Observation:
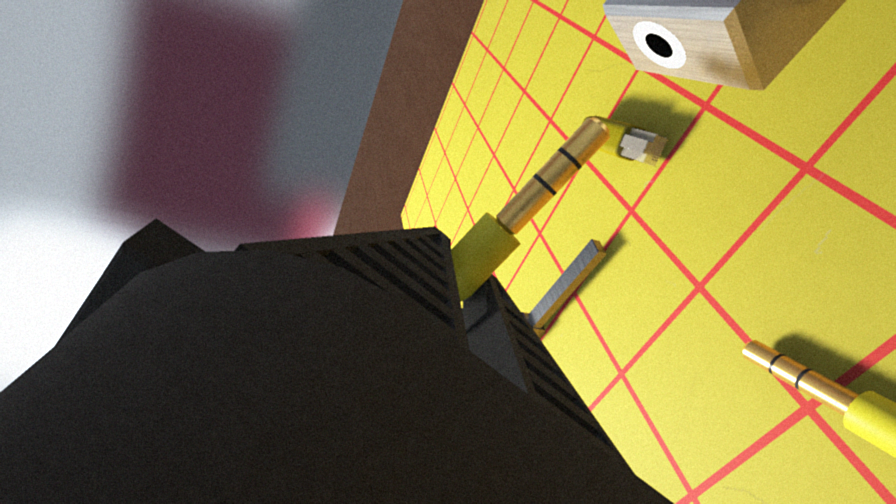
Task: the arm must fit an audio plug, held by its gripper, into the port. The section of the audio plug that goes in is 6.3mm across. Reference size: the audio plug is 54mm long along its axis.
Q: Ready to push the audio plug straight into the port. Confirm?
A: No. Tilt the audio plug's back end 2 deg to the right and 6 deg nearer to the camera, pivoting on its tip. Shift the audio plug 2.0 mm to the left and 0.7 mm nearer to the camera. Then slide it straight in.
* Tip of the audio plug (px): (601, 124)
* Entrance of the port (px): (658, 45)
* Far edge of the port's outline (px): (653, 52)
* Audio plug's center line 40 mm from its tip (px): (473, 259)
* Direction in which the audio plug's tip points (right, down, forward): [0.67, -0.72, -0.20]
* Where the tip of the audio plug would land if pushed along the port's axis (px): (665, 53)
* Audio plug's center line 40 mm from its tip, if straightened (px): (476, 266)
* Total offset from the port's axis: 2.1 mm
